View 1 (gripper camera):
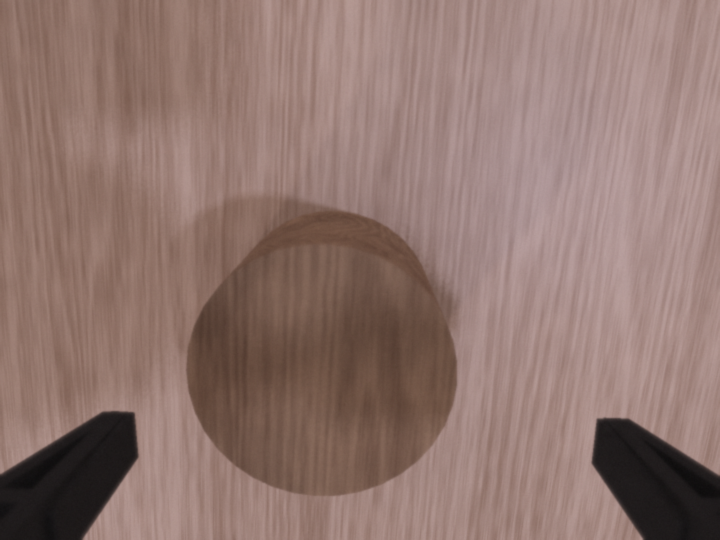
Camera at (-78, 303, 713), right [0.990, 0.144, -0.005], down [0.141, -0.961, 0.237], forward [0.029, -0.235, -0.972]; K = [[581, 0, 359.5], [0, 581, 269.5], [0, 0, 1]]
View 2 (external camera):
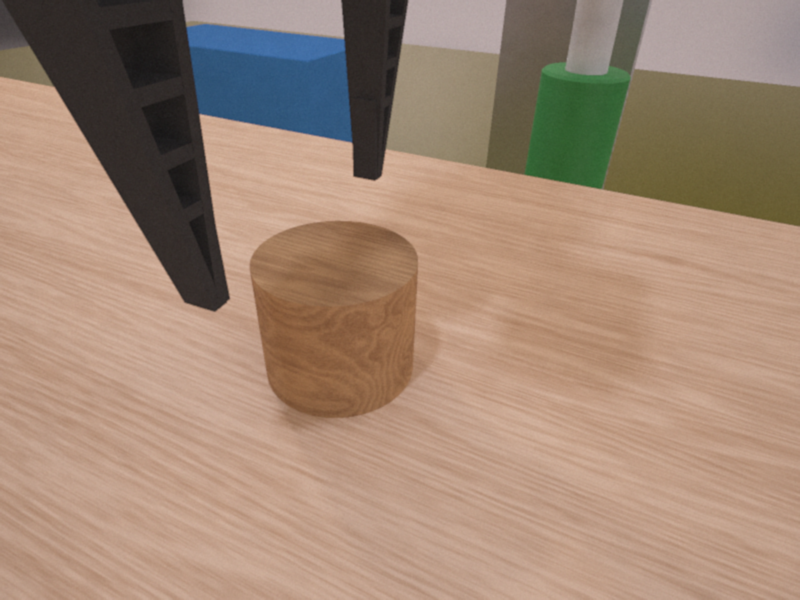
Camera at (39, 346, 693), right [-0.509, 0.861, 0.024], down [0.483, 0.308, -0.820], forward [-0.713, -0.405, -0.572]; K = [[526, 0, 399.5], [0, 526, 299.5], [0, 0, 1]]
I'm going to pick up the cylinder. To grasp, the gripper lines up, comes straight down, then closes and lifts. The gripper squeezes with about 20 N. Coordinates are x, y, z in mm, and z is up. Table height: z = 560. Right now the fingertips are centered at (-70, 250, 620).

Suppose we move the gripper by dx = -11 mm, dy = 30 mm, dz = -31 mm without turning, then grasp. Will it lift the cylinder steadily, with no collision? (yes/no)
no

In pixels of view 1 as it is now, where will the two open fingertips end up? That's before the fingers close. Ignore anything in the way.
(147, 230) and (520, 235)
